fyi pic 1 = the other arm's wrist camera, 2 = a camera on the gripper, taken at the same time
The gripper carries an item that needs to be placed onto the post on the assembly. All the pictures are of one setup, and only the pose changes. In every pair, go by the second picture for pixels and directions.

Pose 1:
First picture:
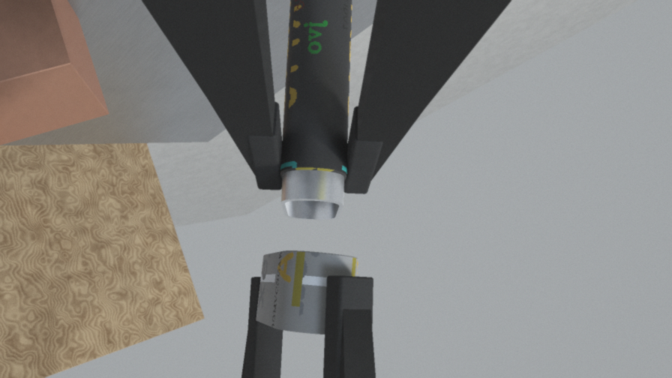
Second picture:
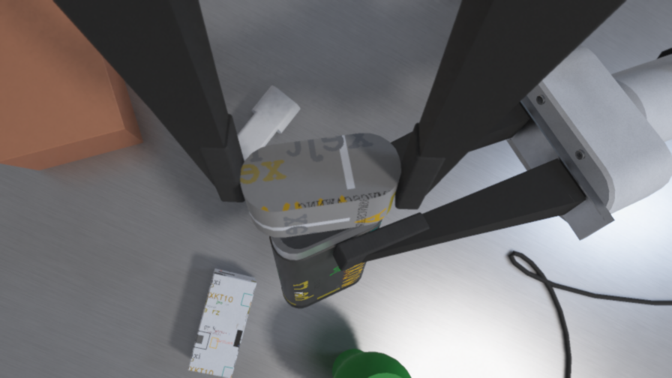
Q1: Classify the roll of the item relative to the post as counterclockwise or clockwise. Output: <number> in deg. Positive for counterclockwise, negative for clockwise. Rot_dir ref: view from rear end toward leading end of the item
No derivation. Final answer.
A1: -16
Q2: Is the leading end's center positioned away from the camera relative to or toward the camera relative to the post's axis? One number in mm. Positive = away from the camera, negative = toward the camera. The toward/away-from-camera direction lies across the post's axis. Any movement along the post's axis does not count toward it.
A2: -0.6
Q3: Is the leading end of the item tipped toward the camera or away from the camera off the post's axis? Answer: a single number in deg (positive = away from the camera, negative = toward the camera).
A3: -3

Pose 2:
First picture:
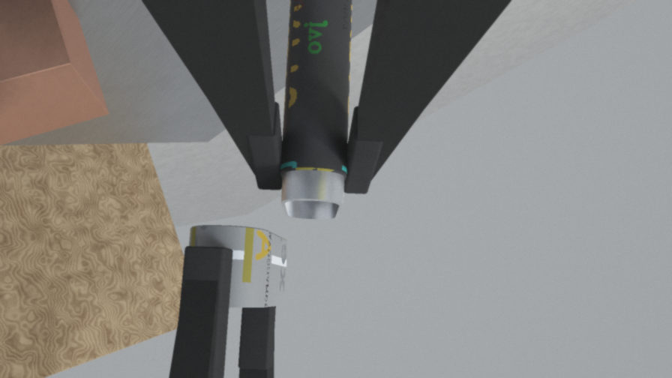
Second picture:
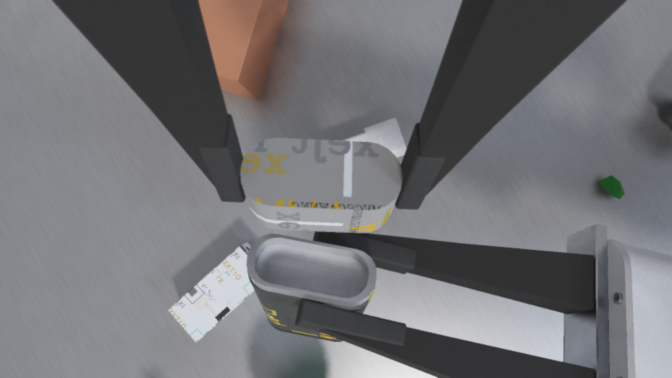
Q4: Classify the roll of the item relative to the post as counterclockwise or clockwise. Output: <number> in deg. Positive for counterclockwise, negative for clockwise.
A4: +9
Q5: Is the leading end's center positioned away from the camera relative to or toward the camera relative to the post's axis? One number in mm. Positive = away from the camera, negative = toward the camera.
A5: +24.0
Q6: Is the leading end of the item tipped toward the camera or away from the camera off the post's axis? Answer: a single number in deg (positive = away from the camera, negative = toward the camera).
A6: 0

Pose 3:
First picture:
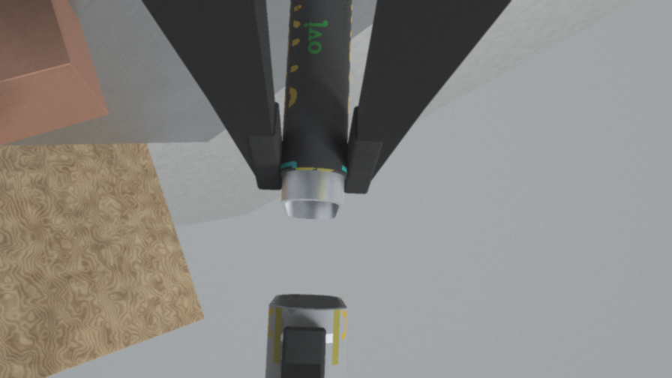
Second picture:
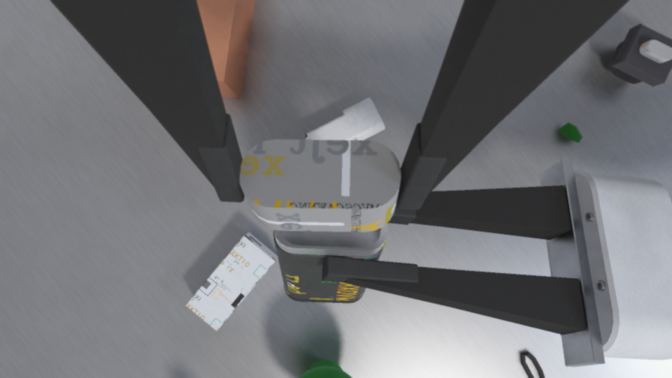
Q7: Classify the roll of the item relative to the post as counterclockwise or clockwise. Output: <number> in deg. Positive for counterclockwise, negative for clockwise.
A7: 0
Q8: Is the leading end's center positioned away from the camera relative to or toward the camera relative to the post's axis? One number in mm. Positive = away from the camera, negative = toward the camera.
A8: -0.3
